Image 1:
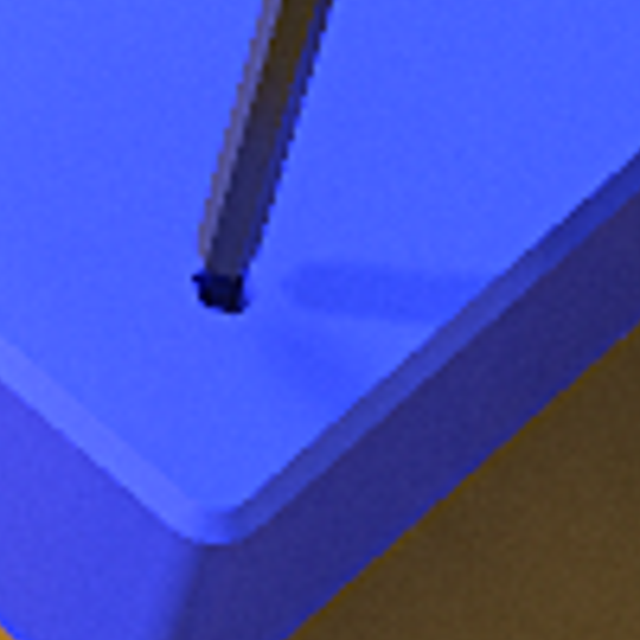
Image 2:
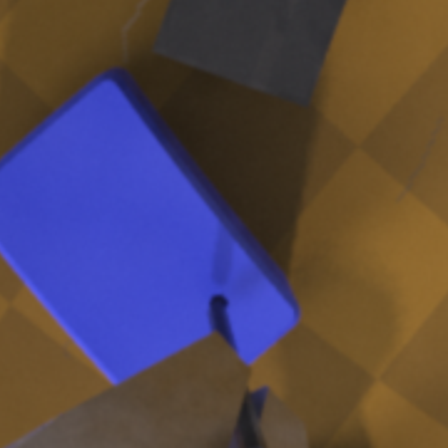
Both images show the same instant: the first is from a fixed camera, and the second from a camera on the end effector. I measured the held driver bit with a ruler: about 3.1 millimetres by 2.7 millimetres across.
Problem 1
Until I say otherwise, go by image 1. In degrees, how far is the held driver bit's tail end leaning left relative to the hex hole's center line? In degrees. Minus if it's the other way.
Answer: 1

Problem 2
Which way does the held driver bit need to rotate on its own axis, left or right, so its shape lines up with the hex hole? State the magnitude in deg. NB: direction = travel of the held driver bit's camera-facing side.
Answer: 0 deg
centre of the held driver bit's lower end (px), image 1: (224,252)
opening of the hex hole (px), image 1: (226,286)
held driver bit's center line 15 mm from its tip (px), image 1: (275,78)
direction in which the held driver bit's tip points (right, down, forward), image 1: [-0.02, 0.36, 0.93]
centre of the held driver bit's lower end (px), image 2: (216,310)
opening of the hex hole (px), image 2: (218,303)
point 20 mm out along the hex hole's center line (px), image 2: (226,344)
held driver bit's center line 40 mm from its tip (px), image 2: (243,415)
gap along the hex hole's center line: 2.3 mm
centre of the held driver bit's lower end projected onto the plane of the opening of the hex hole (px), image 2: (216,306)
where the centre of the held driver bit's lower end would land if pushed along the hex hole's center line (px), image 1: (216,278)

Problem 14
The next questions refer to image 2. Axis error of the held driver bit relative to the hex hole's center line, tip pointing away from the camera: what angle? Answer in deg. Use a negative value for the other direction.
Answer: -1
